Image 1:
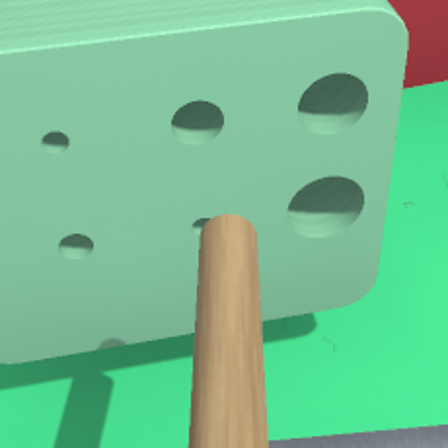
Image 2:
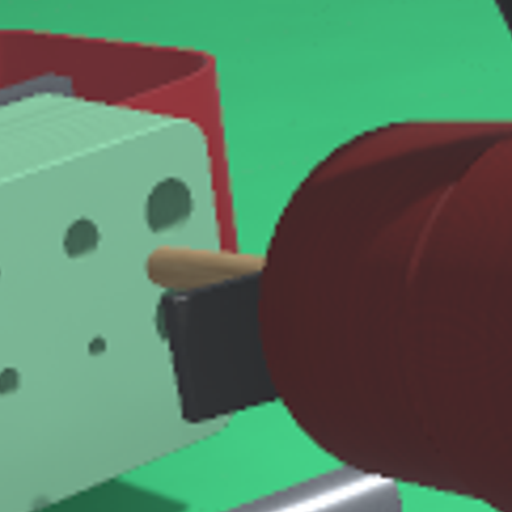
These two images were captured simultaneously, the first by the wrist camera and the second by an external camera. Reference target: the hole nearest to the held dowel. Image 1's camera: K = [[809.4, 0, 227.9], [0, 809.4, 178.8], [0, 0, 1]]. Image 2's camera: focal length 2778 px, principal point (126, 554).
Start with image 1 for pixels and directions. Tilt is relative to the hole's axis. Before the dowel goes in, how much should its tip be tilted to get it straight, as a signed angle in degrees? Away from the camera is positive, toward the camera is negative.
-12.0°

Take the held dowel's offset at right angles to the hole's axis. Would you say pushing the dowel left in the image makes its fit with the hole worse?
Yes

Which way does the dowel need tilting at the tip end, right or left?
Left

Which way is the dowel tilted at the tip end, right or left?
Right

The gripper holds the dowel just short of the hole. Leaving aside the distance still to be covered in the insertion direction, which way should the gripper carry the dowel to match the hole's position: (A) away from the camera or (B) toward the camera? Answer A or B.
B

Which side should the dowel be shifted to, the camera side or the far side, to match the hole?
The camera side, 1 mm.
